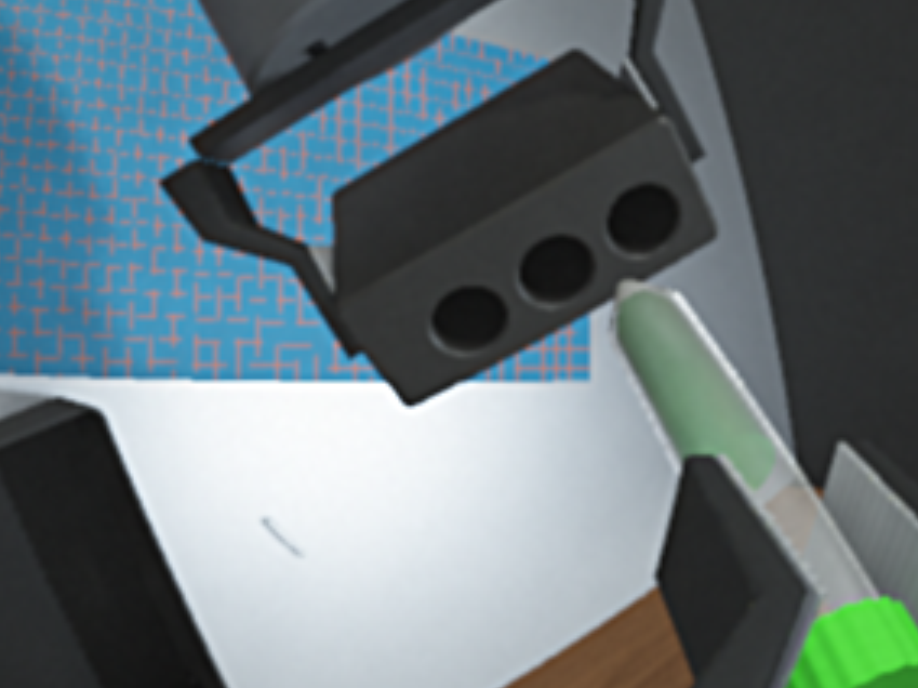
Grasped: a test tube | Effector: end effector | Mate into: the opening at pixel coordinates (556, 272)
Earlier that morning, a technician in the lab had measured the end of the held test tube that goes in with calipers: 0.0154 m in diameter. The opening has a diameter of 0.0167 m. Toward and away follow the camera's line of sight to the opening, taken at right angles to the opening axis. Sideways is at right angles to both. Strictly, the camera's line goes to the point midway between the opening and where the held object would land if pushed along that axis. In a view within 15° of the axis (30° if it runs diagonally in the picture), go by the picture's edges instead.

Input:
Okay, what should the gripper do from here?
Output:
Move the test tube 11 mm left and 1 mm to the far side. Then slide it straight in.

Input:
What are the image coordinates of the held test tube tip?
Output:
(625, 288)

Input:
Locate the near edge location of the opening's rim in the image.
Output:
(538, 243)

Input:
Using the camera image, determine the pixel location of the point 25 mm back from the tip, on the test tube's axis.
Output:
(668, 357)

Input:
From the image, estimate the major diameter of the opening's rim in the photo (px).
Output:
76

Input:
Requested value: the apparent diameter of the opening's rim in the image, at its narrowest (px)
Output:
65

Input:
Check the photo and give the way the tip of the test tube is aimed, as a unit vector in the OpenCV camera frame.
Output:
[0.01, -0.41, 0.91]

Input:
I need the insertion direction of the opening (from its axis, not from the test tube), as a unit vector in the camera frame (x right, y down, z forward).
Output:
[0.00, -0.40, 0.91]

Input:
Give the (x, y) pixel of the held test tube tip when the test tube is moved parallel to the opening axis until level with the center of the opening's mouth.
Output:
(595, 242)
